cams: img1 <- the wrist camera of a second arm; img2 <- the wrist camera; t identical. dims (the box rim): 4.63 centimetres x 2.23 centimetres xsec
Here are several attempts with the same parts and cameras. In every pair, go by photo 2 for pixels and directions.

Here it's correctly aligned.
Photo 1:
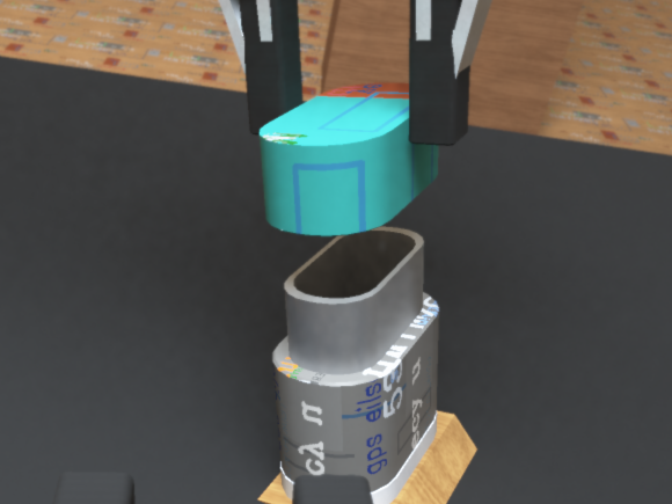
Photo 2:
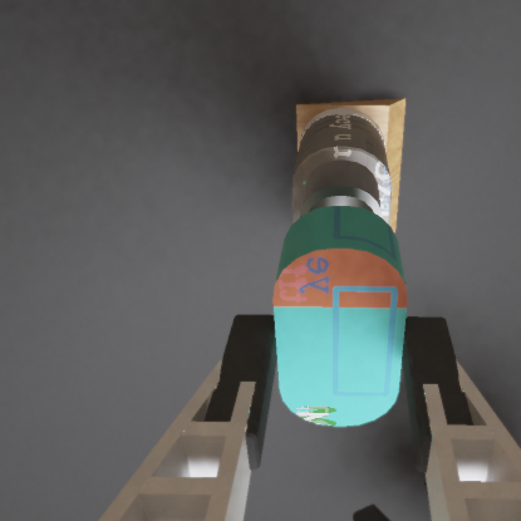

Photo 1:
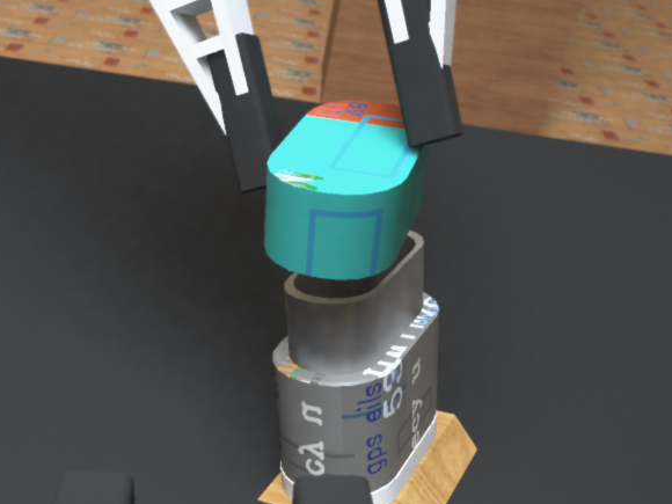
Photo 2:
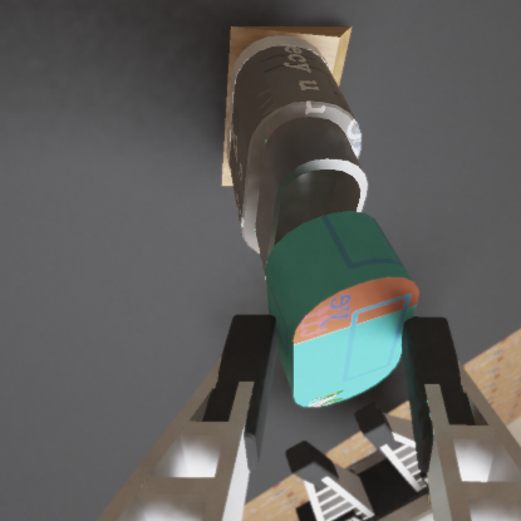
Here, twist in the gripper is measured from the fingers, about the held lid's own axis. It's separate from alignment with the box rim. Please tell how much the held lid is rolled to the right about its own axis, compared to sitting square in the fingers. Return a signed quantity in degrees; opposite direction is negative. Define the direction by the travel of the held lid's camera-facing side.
4
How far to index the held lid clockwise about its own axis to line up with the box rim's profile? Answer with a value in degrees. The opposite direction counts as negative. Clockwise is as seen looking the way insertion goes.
10
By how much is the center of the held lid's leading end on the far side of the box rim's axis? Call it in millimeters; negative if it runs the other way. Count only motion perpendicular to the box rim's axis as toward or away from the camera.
6.1
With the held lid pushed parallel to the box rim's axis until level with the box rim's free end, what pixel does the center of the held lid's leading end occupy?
[311, 252]
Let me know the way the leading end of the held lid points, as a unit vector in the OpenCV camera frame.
[-0.38, -0.72, 0.58]

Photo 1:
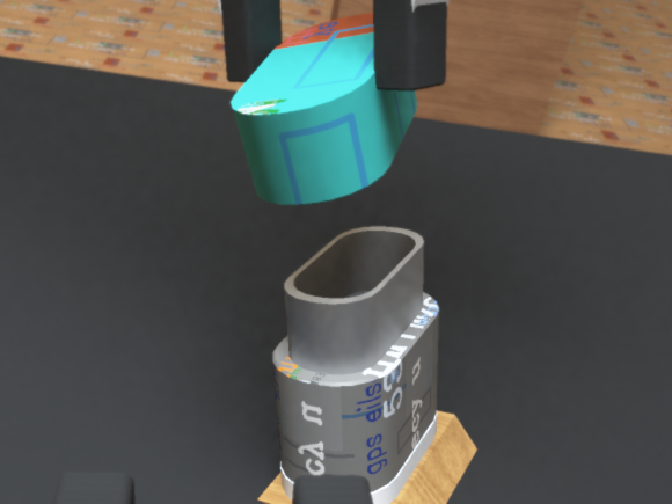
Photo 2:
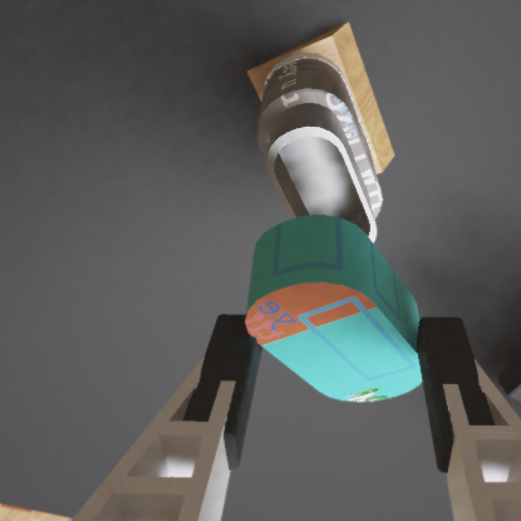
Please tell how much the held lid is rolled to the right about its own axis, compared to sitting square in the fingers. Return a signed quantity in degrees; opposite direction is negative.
-29
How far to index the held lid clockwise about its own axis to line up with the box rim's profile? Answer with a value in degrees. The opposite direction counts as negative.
9
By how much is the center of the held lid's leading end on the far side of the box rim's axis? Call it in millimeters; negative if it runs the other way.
7.2
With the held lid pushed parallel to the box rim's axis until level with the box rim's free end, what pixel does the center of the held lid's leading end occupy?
[334, 220]
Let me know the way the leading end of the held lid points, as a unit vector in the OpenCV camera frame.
[-0.03, -0.73, 0.68]

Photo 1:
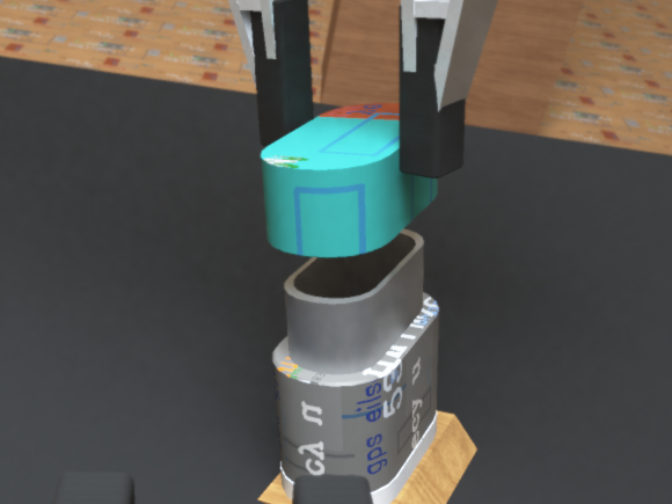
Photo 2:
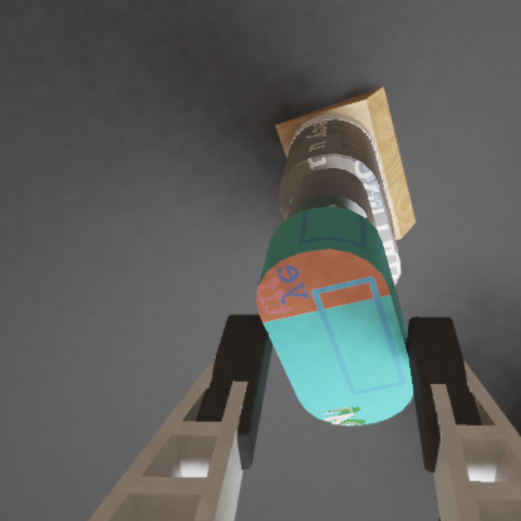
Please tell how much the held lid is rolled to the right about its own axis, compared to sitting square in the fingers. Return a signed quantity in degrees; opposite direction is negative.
-16
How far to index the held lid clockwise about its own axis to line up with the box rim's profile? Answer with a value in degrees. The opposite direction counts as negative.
0
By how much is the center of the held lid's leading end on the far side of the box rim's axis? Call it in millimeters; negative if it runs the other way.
-0.1
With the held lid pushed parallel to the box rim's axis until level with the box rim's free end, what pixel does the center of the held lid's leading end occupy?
[340, 270]
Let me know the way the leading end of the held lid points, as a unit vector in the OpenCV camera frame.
[0.01, -0.52, 0.85]
